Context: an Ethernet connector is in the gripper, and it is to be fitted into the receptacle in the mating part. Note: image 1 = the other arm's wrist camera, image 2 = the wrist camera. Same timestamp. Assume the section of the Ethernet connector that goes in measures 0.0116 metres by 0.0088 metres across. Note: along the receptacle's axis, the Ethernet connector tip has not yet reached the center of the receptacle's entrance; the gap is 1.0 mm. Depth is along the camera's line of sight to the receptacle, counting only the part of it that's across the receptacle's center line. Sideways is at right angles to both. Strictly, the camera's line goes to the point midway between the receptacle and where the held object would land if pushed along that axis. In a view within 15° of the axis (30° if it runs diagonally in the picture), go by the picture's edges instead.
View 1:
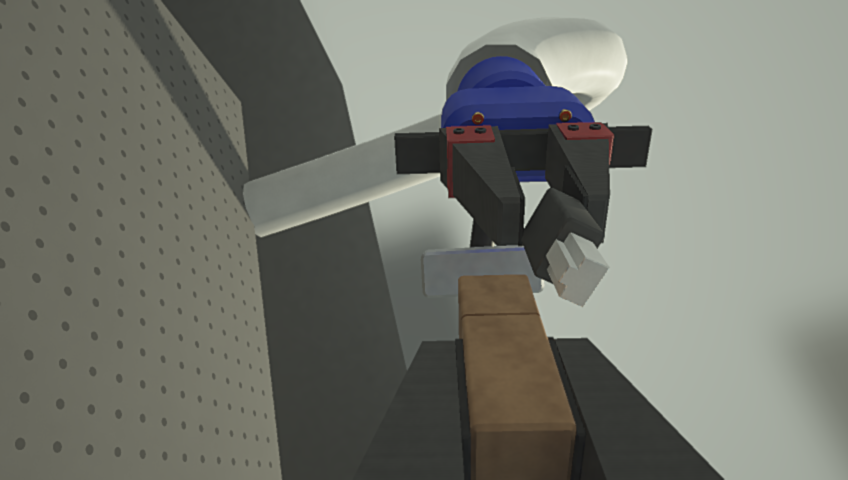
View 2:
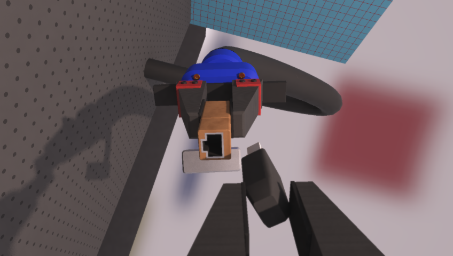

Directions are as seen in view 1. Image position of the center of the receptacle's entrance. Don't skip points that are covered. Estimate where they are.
[492, 304]

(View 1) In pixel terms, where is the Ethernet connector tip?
[584, 282]

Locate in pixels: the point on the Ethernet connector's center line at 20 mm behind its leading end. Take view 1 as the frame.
[564, 247]

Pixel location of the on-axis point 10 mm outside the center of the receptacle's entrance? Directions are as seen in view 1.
[488, 283]

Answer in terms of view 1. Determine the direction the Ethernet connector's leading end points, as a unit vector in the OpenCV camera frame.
[-0.01, 0.39, -0.92]

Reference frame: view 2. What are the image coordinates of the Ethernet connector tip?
[258, 154]

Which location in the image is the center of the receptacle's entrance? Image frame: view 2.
[214, 145]

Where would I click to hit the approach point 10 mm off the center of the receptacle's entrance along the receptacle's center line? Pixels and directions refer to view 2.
[213, 155]

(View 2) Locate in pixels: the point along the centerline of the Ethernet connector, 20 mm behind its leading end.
[262, 174]

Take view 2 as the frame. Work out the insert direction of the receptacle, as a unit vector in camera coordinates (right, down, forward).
[0.01, -0.39, 0.92]

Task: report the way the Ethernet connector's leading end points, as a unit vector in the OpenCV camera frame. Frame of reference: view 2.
[0.01, -0.35, 0.94]

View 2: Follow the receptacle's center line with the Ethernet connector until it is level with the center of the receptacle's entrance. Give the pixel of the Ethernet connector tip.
[257, 153]

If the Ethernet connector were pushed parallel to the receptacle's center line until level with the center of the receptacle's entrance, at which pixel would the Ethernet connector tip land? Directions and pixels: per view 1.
[585, 285]

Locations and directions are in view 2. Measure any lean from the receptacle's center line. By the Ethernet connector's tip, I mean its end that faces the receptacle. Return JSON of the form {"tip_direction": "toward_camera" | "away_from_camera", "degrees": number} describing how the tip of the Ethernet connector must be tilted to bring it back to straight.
{"tip_direction": "toward_camera", "degrees": 2.6}

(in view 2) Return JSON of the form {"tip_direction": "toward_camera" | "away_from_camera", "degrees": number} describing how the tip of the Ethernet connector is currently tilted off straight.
{"tip_direction": "away_from_camera", "degrees": 2.6}

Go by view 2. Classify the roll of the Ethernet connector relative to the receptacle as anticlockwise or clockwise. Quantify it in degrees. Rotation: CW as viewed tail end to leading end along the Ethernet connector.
Anticlockwise, 27.2°

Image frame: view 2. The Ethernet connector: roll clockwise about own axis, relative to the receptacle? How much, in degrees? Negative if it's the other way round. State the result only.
-27.2

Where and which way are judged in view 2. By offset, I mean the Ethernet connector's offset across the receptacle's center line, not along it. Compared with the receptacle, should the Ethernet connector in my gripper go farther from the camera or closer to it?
It should go closer to the camera.

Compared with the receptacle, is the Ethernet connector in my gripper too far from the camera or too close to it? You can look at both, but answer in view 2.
It's too far from the camera.

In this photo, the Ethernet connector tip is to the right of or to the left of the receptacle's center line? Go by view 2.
Right

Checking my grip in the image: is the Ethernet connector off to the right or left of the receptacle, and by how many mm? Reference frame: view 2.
Right, 21.2 mm
